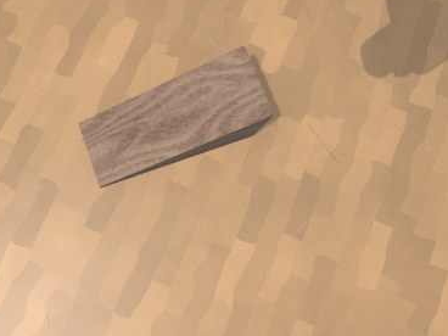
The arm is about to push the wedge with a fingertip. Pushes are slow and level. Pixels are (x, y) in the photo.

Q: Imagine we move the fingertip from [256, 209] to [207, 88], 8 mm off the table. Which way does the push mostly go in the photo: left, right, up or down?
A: up

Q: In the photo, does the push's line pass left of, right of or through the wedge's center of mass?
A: Right of it

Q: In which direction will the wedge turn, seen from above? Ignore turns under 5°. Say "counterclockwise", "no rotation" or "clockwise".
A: counterclockwise
